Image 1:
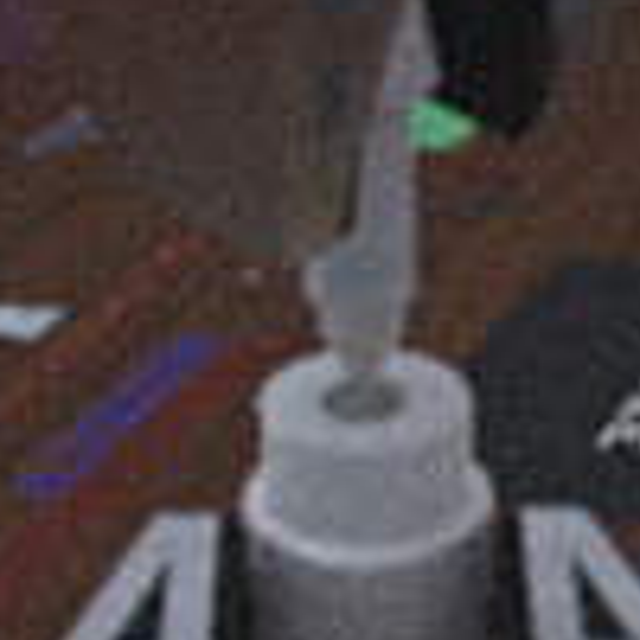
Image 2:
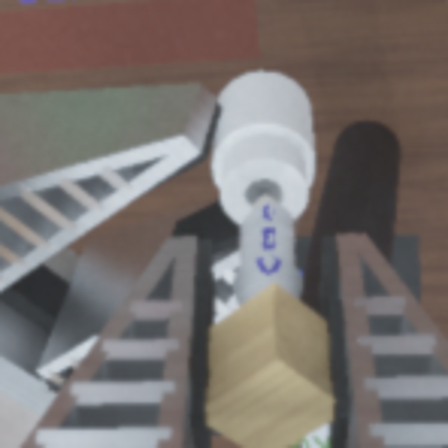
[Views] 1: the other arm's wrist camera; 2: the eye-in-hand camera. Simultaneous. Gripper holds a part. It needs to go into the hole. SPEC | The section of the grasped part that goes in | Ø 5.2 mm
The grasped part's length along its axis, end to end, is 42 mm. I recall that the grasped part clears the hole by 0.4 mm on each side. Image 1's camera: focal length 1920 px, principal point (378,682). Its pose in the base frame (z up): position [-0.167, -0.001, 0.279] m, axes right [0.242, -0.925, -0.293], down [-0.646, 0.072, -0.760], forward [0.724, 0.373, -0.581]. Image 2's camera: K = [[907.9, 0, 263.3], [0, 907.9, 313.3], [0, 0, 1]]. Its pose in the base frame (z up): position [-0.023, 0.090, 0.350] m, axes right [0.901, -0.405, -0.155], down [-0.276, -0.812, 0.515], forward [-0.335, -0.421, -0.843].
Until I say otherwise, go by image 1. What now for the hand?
It's lined up and straight, so slide it straight in.
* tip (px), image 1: (363,368)
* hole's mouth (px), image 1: (364,399)
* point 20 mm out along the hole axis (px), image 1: (354,100)
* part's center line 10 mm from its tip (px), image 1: (358,224)
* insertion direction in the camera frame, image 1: [0.02, 0.79, 0.62]
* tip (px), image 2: (266,201)
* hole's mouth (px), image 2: (264,195)
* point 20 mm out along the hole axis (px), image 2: (265,280)
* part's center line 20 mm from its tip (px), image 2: (267,288)
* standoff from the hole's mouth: 2.0 mm
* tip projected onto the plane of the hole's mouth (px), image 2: (265,194)
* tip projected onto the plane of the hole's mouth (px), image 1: (364,396)
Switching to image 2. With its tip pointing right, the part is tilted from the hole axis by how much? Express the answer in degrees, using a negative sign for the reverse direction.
0
